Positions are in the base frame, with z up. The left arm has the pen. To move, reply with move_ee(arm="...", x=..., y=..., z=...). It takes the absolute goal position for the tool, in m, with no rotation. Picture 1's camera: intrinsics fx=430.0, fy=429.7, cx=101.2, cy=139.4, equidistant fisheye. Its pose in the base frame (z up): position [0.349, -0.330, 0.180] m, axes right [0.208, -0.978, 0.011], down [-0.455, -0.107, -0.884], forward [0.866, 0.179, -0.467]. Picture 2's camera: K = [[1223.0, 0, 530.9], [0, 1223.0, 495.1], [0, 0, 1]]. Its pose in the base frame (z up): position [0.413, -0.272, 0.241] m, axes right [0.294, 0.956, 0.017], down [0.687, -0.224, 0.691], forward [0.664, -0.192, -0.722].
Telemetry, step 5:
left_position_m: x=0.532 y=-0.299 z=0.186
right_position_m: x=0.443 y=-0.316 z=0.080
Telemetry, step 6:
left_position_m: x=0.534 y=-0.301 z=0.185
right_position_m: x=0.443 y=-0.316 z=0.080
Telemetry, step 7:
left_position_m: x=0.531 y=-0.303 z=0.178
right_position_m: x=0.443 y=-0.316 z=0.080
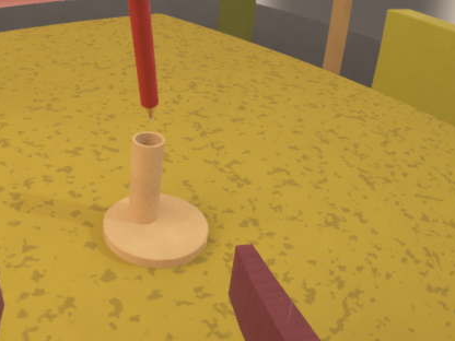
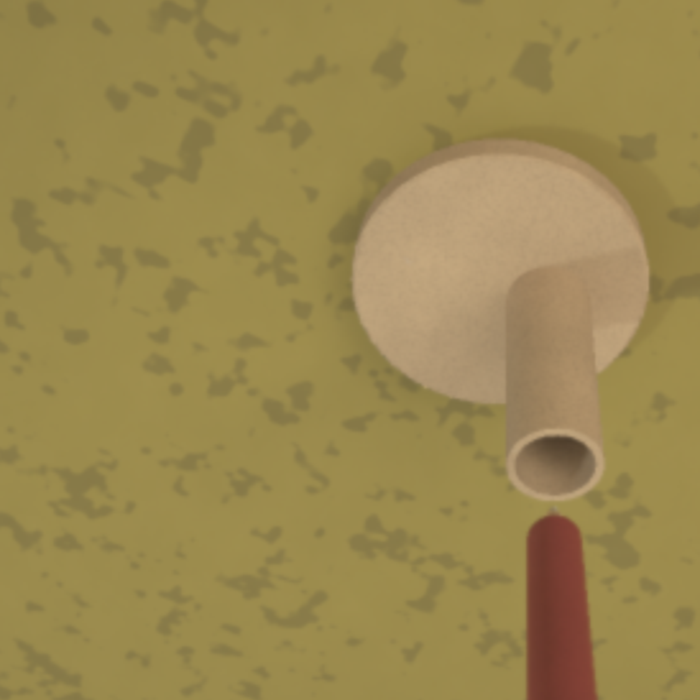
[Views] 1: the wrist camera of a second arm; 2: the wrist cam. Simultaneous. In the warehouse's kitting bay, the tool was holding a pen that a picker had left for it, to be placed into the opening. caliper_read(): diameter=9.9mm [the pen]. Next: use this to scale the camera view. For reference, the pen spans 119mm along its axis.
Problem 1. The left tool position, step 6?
x=0.534 y=-0.301 z=0.185
